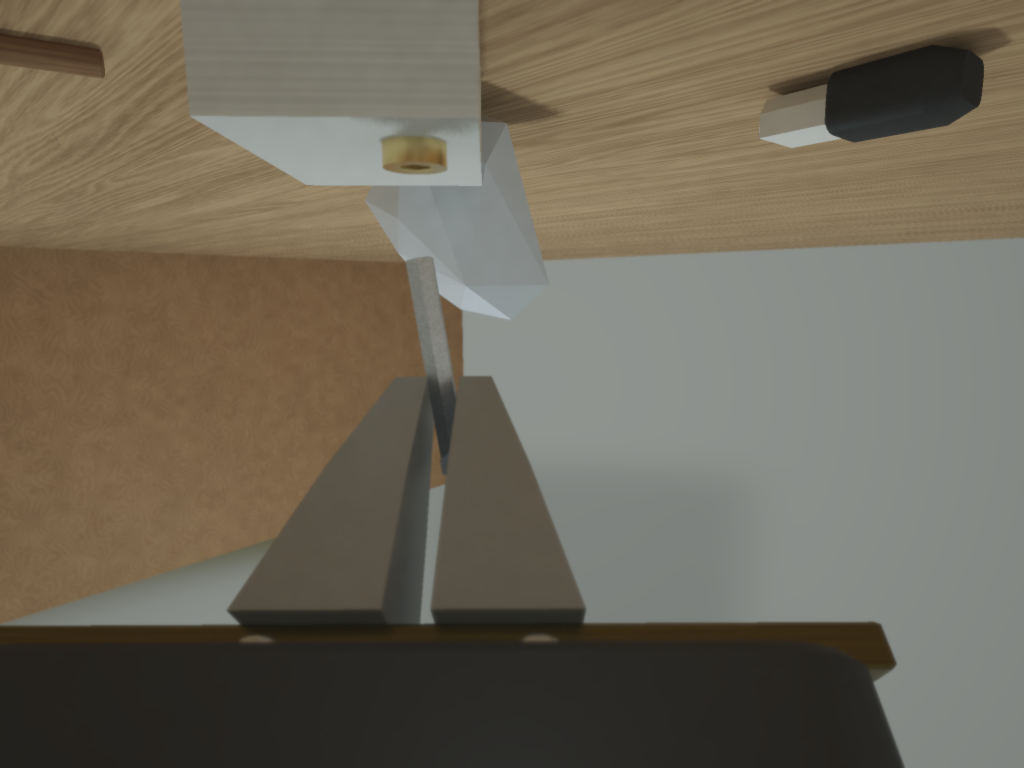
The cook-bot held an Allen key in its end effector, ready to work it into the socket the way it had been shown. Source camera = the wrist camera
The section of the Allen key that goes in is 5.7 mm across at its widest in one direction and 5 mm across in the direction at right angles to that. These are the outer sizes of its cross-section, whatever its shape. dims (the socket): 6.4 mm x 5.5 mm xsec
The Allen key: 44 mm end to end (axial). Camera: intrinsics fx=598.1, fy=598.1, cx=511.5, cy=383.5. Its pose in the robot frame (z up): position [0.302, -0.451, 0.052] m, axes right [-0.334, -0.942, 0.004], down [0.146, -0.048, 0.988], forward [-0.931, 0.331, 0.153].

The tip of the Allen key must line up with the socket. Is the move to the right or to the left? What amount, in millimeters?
Left, 0.3 mm
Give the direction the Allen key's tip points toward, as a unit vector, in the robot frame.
[0.05, 0.14, -0.99]
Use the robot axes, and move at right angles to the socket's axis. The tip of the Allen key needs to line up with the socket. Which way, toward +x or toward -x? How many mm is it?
+x, 1.7 mm
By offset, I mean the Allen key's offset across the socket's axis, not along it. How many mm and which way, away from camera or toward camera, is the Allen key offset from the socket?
1.7 mm away from the camera.
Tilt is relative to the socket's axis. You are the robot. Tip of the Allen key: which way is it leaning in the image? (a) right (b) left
b
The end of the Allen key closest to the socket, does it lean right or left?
It leans left.
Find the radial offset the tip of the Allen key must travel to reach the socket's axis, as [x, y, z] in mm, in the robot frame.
[1.7, -0.5, 0.0]
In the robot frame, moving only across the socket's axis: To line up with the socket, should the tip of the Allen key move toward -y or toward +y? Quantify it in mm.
-y, 0.5 mm
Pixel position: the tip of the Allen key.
(419, 258)
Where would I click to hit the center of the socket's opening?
(415, 168)
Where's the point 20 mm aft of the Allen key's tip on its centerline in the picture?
(437, 359)
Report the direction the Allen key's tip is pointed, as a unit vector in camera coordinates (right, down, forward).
[-0.15, -0.98, -0.15]
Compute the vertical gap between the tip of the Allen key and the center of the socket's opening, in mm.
16.4 mm
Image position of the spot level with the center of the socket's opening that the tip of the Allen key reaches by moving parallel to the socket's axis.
(416, 170)
